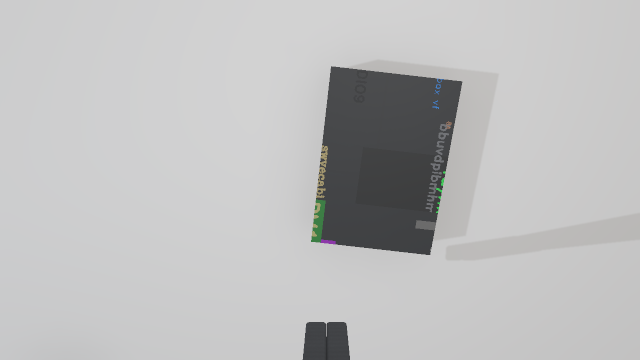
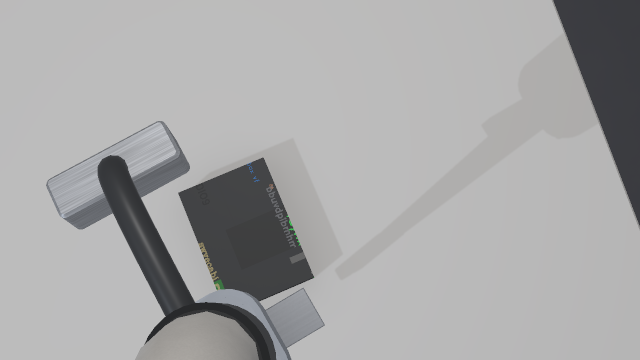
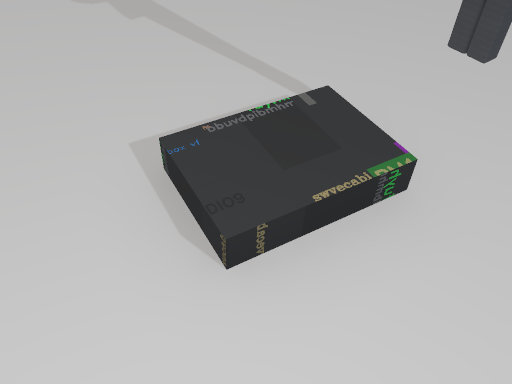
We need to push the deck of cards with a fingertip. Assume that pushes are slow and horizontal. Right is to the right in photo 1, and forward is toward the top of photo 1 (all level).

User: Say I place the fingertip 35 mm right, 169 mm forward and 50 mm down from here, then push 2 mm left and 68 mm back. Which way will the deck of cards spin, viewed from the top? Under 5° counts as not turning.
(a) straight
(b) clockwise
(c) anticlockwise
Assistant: a
